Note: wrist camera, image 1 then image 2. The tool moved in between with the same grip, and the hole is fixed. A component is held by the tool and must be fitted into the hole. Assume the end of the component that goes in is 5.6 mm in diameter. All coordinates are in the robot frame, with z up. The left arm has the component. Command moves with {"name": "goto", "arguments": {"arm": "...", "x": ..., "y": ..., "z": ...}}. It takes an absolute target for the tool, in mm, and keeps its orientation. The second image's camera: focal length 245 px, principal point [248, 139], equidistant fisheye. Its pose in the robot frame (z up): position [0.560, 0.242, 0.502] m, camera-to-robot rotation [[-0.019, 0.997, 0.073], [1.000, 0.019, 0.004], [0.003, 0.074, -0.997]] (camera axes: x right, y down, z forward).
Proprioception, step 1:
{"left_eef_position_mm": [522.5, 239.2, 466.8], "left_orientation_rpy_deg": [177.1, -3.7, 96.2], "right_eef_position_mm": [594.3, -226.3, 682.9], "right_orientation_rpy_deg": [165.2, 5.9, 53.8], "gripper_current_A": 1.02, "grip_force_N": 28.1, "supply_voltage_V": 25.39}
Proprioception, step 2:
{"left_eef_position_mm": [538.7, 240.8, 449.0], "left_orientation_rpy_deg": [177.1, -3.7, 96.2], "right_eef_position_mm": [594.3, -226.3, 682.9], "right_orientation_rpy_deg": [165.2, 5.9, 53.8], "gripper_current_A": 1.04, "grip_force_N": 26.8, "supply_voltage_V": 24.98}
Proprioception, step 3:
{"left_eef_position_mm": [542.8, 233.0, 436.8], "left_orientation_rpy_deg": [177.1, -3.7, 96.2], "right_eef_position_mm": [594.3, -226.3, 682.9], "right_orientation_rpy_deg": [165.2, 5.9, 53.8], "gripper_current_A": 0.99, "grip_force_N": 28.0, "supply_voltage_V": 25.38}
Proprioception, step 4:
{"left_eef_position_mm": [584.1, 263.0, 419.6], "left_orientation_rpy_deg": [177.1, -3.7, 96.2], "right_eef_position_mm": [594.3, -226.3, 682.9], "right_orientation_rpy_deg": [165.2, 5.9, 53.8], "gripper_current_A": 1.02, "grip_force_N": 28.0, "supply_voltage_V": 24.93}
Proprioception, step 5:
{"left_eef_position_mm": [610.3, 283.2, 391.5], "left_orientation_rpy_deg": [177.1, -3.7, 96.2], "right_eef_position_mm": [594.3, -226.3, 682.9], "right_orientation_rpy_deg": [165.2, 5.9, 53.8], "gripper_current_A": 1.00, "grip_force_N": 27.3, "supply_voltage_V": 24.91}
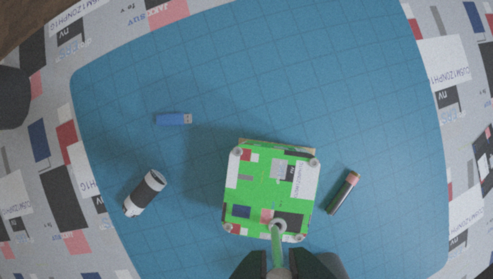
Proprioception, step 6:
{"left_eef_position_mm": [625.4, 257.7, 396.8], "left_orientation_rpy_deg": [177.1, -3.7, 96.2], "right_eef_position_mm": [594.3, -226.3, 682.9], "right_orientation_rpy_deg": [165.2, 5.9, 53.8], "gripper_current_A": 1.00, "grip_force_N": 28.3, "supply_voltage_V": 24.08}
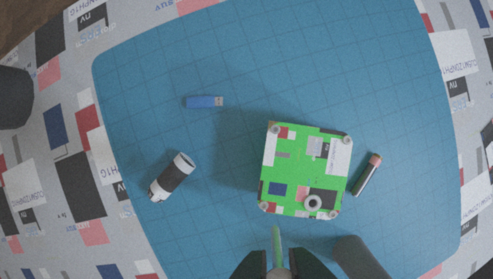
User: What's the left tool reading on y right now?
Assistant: 257.7
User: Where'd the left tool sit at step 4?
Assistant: [584.1, 263.0, 419.6]
